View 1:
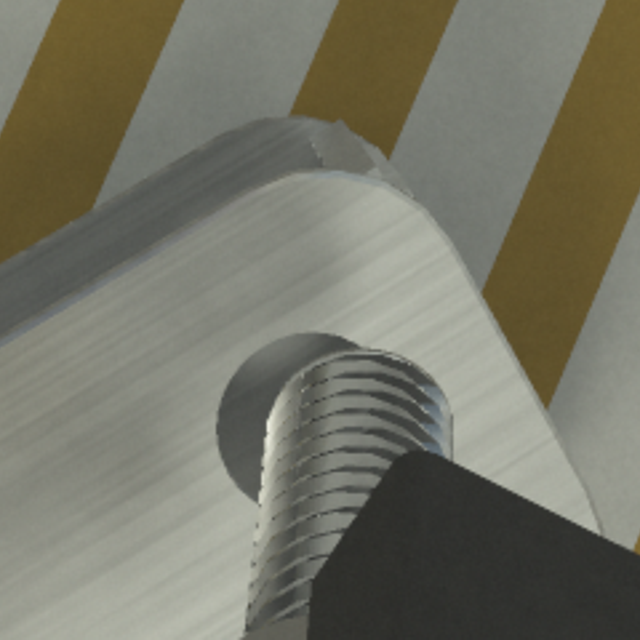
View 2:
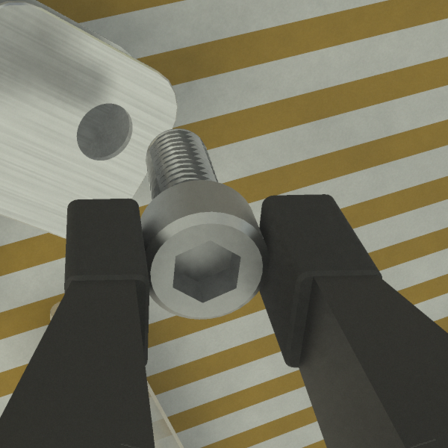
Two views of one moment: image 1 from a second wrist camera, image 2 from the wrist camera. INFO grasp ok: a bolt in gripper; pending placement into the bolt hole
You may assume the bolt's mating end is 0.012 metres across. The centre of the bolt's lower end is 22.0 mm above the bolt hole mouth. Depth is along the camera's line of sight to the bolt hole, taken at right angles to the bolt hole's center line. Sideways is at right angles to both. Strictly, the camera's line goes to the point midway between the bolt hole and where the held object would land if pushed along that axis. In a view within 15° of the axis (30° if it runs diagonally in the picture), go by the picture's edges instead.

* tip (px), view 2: [175, 155]
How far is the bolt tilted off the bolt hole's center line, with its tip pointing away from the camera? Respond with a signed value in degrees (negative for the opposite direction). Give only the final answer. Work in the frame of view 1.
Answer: -13
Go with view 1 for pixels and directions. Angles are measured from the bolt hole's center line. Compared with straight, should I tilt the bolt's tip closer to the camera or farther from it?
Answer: Farther from the camera.
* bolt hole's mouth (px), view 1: [307, 423]
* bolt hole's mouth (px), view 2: [105, 132]
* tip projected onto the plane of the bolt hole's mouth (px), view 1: [317, 334]
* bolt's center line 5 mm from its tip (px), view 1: [358, 472]
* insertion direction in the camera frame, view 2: [-0.34, -0.48, 0.81]
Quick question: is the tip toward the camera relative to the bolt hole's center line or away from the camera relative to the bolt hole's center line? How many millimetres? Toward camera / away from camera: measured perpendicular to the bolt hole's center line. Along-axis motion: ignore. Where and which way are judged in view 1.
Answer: 5 mm toward
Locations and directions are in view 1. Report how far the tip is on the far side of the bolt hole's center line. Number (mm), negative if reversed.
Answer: -5
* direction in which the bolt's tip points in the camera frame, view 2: [0.01, -0.51, 0.86]
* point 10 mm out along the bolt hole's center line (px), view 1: [326, 466]
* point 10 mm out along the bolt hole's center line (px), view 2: [123, 149]
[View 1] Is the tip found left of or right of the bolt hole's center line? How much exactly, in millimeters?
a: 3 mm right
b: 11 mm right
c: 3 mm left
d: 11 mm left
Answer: a
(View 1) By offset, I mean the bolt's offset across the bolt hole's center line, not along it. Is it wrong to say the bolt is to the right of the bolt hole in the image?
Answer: No
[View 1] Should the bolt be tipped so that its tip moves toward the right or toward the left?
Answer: Its tip should move toward the left.
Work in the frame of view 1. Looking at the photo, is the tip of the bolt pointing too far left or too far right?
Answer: It's pointing too far right.
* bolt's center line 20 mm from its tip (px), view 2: [188, 203]
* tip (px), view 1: [361, 424]
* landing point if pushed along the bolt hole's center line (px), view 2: [130, 117]
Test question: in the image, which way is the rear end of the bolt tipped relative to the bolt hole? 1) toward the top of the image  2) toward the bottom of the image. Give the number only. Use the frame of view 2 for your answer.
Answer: 2
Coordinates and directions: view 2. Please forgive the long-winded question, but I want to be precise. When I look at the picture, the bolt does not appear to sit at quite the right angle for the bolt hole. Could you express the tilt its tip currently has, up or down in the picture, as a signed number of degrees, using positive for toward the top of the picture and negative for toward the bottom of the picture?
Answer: +14°
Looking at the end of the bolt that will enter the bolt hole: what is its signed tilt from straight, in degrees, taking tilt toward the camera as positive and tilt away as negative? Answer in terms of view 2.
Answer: -15°
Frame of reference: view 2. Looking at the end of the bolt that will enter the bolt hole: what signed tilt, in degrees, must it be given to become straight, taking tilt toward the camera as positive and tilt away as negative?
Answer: 15°
